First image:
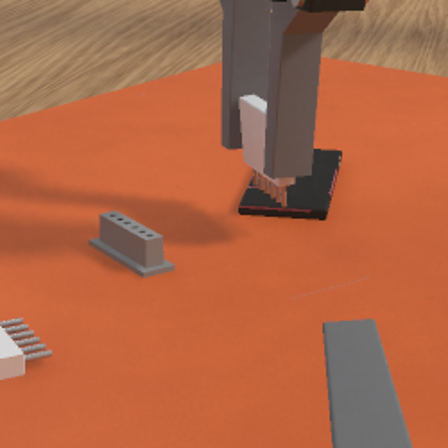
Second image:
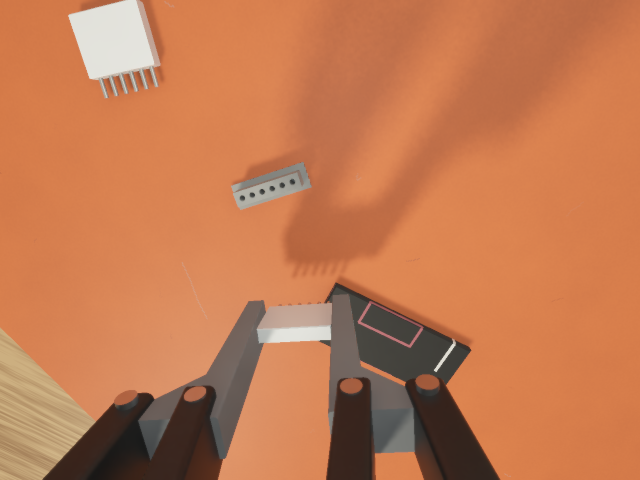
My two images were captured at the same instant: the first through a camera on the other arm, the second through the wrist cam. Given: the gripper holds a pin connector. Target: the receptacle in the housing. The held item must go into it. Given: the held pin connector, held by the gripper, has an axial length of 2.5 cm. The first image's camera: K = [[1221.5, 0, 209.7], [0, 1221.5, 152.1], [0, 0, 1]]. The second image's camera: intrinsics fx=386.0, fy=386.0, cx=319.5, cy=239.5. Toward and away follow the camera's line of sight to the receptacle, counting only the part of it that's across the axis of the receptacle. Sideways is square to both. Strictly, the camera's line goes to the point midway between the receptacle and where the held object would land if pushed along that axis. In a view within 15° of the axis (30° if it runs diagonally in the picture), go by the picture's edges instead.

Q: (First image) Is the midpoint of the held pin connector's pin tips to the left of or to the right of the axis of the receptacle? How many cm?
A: 3.55 cm right

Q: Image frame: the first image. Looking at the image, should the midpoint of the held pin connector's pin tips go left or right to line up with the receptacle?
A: left

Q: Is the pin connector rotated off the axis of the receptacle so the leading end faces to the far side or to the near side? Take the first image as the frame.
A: far side

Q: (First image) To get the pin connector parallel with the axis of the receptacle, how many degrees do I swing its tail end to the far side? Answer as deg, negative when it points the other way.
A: 3

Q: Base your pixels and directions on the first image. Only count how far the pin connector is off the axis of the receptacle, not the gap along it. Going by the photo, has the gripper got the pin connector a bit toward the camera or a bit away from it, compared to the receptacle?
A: A bit away from the camera, 22.6 mm.

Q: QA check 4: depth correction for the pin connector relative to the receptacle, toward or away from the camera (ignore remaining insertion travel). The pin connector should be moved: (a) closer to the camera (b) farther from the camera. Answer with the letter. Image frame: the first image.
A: a

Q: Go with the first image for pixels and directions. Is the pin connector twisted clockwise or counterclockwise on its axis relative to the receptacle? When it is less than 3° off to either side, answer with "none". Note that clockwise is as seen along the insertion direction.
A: clockwise

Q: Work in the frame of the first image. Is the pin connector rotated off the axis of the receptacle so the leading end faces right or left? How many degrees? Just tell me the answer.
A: 5° right

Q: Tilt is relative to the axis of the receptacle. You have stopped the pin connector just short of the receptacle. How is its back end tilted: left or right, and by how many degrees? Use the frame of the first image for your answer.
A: Left, 5°
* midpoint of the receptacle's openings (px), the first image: (130, 224)
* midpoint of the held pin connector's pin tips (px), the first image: (270, 195)
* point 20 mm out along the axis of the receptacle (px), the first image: (129, 146)
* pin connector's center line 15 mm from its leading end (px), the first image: (266, 141)
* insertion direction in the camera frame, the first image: [-0.01, 0.96, 0.29]
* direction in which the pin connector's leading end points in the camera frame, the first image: [0.08, 0.94, 0.34]
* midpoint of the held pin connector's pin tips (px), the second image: (304, 304)
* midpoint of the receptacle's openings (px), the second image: (267, 190)
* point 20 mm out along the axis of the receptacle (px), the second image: (253, 202)
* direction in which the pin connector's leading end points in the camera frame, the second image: [0.08, -0.20, 0.98]
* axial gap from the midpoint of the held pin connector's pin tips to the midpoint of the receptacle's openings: 0.04 cm
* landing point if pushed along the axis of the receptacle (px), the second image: (304, 303)
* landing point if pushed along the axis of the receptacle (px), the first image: (270, 196)
